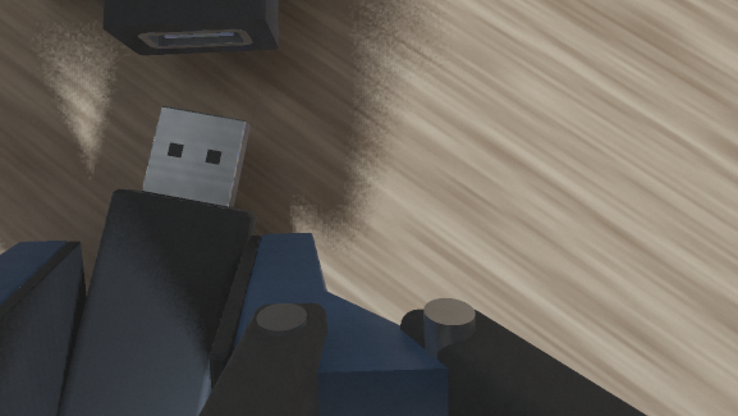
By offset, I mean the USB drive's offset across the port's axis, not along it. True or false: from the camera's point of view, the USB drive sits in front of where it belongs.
False

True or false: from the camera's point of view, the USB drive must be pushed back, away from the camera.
False

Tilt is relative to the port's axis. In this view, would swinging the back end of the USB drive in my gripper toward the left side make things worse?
Yes

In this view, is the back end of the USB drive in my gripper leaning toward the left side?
Yes

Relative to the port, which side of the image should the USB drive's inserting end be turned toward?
Left

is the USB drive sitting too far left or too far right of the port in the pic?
too far right

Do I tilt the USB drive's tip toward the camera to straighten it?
No.

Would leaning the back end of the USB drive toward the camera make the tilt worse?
No

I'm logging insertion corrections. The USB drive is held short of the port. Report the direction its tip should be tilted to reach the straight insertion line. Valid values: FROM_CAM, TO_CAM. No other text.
FROM_CAM
